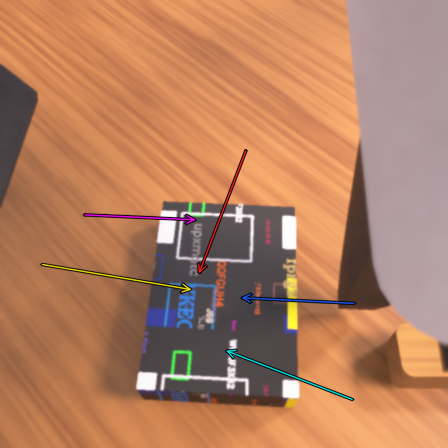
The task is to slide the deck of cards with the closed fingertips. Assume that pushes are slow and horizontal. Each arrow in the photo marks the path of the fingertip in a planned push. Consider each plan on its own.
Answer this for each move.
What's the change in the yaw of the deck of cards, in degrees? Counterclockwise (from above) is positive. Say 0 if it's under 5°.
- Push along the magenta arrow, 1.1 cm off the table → -18
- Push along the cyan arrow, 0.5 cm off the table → -27
